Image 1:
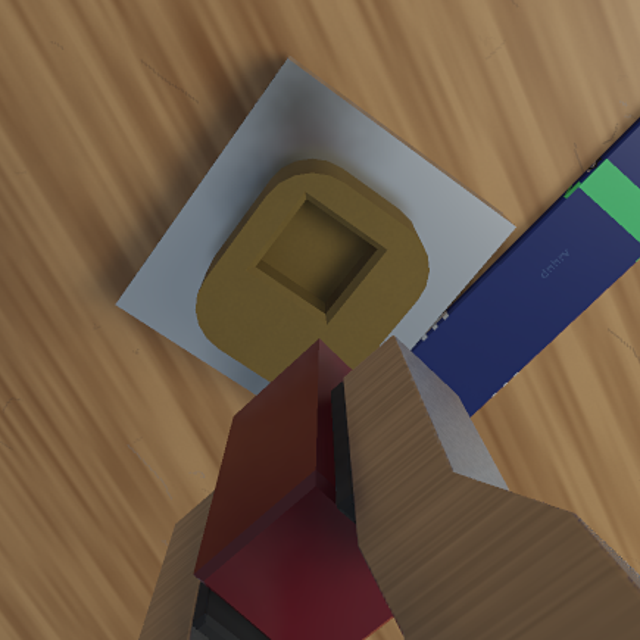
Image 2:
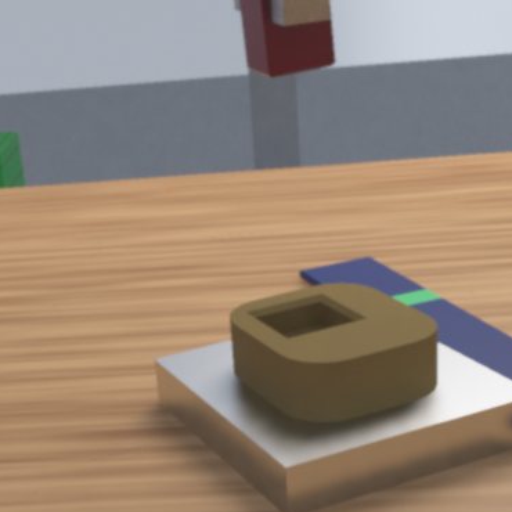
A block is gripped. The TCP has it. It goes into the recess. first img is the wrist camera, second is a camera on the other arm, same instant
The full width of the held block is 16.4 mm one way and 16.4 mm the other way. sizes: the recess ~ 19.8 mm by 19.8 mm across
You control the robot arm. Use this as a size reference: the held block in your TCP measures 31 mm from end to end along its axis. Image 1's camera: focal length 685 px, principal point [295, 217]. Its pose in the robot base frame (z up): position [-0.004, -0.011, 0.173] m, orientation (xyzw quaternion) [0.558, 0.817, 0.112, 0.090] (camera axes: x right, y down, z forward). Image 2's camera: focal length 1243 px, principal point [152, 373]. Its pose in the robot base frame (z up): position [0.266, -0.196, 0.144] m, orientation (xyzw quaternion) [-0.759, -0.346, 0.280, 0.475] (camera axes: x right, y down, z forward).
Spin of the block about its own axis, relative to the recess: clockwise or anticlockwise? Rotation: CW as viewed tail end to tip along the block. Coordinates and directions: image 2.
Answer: Clockwise
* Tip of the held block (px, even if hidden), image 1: [318, 415]
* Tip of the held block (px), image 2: [290, 68]
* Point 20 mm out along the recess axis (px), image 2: [301, 240]
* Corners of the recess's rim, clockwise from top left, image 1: [306, 200], [378, 251], [325, 316], [254, 269]
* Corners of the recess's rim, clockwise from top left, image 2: [253, 312], [319, 296], [359, 317], [290, 335]
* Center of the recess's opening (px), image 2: [305, 315]
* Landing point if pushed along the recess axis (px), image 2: [303, 315]
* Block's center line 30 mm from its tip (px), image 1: [315, 580]
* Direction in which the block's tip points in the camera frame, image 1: [0.04, -0.24, 0.97]
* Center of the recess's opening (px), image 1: [316, 260]
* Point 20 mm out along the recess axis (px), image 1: [316, 295]

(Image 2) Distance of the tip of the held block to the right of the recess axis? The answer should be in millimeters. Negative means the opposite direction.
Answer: 0

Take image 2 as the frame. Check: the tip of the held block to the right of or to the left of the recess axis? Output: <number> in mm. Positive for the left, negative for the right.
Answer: 0
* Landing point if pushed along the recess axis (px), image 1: [316, 258]

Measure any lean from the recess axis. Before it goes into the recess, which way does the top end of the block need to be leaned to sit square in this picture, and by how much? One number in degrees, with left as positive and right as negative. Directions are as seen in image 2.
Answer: -3.0°

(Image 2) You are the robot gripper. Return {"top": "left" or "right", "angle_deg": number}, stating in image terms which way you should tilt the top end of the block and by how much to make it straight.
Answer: {"top": "right", "angle_deg": 3.0}
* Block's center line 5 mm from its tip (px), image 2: [288, 46]
